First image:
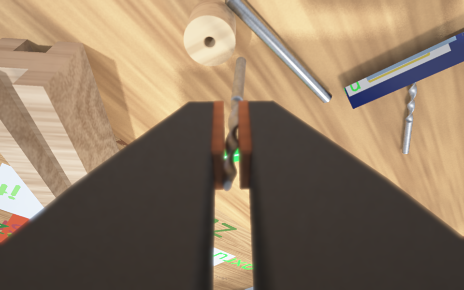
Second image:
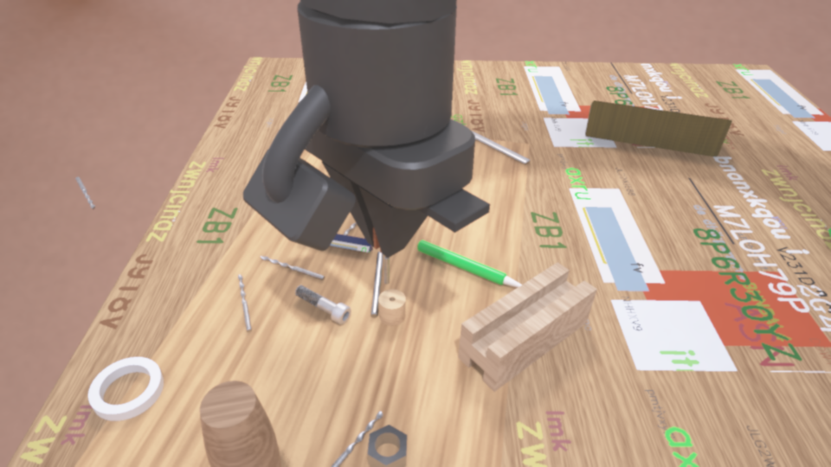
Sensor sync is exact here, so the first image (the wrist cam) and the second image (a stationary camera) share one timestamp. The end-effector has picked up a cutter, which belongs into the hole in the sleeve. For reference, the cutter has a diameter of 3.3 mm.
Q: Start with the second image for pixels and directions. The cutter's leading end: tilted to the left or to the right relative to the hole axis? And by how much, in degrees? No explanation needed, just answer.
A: 1° left

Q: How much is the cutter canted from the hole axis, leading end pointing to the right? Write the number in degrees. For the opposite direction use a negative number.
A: -1

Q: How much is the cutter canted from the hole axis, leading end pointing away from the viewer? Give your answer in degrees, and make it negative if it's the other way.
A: 3

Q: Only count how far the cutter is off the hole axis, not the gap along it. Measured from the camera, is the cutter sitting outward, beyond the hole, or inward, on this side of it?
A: Outward

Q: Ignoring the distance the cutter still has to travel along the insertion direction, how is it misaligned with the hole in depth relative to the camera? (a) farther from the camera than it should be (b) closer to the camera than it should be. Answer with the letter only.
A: a

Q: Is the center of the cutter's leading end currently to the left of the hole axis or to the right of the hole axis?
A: left

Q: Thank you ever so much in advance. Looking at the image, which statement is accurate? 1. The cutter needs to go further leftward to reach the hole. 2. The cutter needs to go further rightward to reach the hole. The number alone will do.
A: 2

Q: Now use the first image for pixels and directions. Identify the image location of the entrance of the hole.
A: (209, 42)

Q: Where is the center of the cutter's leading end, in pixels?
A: (241, 60)

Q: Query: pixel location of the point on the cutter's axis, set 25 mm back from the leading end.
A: (236, 105)

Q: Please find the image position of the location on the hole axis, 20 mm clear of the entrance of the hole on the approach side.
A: (204, 74)

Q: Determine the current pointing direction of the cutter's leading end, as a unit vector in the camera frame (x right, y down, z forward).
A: [0.07, -0.70, 0.71]

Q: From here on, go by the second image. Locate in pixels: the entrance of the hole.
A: (392, 298)

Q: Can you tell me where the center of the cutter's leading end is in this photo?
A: (386, 282)

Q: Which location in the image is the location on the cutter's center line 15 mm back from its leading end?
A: (386, 266)

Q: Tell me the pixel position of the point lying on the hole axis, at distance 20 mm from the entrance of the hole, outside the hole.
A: (391, 275)

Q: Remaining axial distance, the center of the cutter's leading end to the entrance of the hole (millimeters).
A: 3.5 mm

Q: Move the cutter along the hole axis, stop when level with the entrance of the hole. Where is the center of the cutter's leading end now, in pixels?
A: (386, 286)

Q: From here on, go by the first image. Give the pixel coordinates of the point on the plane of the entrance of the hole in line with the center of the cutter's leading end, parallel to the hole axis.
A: (241, 55)

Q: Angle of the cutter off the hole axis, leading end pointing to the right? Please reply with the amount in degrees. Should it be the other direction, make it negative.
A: 3

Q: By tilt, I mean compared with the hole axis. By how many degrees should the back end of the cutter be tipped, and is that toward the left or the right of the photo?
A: 3°, toward the right.
